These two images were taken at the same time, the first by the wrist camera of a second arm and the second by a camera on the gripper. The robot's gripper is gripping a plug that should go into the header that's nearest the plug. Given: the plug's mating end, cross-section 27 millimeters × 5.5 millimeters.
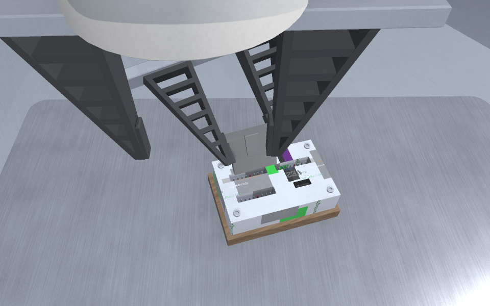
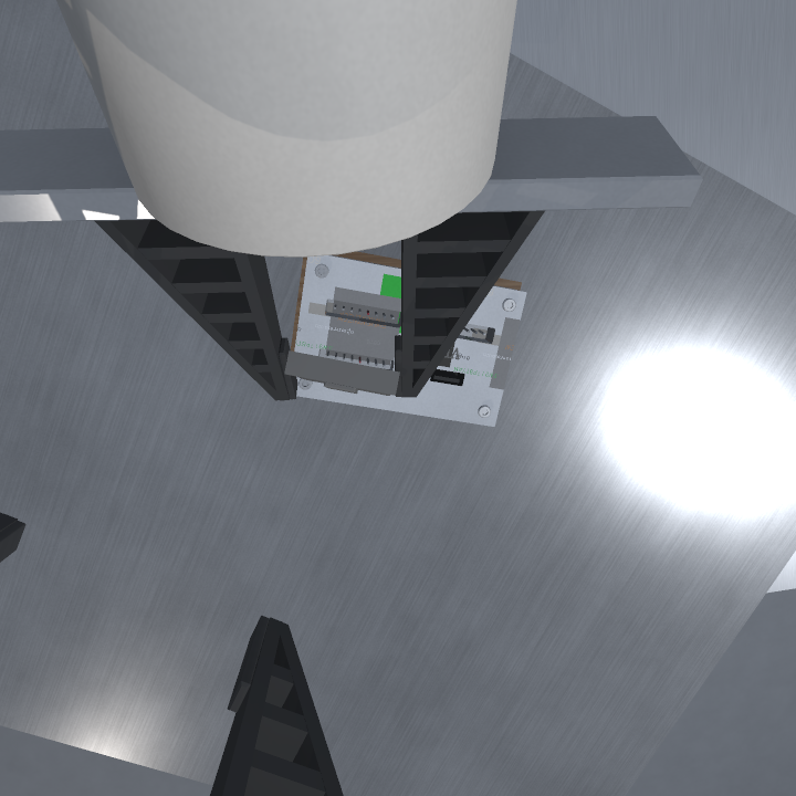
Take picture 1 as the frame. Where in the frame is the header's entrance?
[256, 194]
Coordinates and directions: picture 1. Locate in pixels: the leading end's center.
[254, 167]
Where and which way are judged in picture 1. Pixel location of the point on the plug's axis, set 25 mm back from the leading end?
[250, 134]
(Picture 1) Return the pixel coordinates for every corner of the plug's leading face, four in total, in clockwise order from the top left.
[232, 170], [274, 158], [277, 163], [234, 175]
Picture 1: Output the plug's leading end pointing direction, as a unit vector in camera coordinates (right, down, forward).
[0.14, 0.78, 0.61]
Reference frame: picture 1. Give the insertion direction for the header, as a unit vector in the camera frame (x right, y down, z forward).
[-0.03, 0.61, 0.79]
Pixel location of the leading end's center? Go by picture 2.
[348, 379]
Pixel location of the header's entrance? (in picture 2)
[356, 362]
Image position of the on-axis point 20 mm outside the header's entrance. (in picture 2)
[356, 374]
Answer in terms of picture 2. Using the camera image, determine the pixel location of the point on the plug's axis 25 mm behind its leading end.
[342, 373]
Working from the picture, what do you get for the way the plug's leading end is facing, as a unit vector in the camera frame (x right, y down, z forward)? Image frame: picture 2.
[-0.03, 0.03, 1.00]
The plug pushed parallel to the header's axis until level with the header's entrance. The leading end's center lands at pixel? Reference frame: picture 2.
[349, 358]
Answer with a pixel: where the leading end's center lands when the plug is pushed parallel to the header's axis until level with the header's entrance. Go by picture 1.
[252, 194]
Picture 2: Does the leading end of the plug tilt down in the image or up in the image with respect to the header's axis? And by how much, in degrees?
down, 17°
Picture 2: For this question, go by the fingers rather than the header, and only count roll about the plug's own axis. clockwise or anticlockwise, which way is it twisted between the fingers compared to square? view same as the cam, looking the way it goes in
clockwise
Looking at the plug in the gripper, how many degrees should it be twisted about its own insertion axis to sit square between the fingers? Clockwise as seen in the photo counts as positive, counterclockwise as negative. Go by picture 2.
-12°
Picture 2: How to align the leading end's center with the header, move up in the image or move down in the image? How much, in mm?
down, 1.4 mm
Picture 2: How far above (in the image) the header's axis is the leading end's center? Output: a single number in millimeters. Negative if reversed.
1.4
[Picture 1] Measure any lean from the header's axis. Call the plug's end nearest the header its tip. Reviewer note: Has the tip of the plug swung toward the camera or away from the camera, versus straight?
The tip has swung 13° toward the camera.
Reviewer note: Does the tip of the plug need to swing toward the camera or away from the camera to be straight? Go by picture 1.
The tip needs to swing 13° away from the camera.
